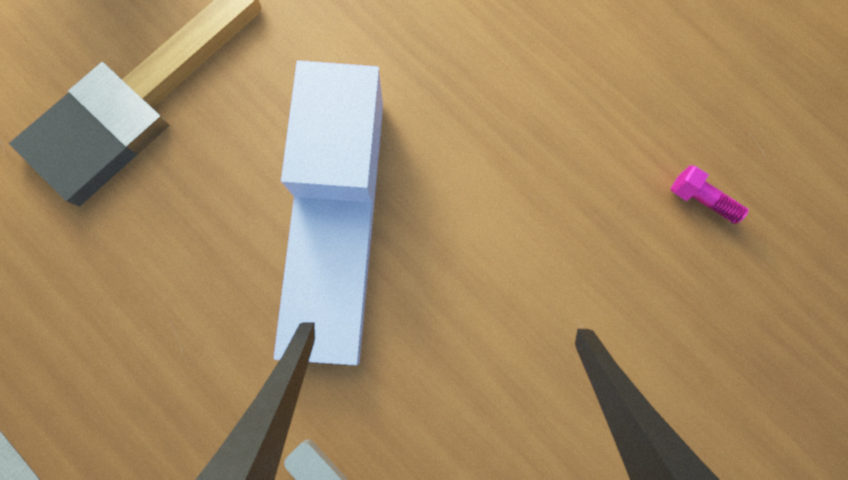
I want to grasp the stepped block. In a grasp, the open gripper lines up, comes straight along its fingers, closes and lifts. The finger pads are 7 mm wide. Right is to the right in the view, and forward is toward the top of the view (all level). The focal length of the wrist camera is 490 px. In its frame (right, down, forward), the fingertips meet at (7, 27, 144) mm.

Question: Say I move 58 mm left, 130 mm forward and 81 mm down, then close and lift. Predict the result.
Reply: The fingers miss it, and close on air.
